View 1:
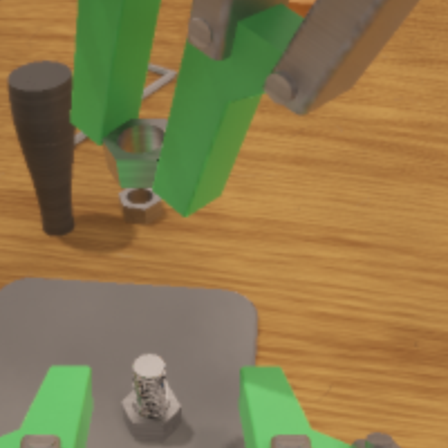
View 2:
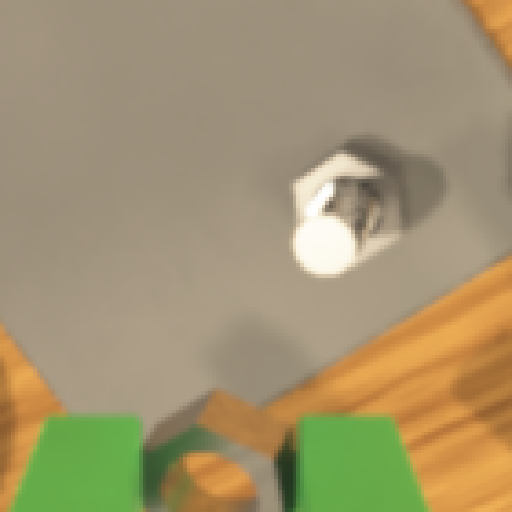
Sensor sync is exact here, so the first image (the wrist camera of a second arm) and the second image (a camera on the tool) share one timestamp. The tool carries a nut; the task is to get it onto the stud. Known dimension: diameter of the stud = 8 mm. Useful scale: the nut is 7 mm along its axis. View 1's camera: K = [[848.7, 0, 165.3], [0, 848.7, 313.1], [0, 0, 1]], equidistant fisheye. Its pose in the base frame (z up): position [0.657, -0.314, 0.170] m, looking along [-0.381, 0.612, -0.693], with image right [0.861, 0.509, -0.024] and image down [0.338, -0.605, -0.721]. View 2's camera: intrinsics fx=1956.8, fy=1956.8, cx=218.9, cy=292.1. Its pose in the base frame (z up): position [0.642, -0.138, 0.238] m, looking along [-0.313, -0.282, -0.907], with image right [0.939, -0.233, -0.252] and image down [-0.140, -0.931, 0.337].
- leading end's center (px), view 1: (145, 167)
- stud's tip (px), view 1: (148, 365)
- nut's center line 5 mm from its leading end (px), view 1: (142, 146)
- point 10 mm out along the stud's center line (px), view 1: (147, 335)
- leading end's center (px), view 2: (229, 458)
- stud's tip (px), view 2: (324, 246)
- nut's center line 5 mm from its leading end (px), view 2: (215, 486)
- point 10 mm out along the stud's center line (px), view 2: (306, 274)
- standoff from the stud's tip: 57.5 mm
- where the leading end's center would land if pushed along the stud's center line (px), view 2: (350, 255)
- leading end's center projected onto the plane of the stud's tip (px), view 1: (155, 374)
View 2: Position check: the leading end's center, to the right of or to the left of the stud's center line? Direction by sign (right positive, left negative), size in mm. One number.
3.1
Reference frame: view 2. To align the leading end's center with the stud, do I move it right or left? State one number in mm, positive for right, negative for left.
-3.1
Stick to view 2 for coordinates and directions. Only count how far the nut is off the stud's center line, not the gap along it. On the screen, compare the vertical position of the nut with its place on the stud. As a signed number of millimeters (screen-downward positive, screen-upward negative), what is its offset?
+0.9 mm
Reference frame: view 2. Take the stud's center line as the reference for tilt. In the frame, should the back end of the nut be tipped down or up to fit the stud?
up
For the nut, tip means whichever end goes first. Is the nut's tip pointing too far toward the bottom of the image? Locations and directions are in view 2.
No
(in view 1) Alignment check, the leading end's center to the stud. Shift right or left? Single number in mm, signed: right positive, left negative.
-1.4
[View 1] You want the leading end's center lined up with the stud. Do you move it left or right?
left
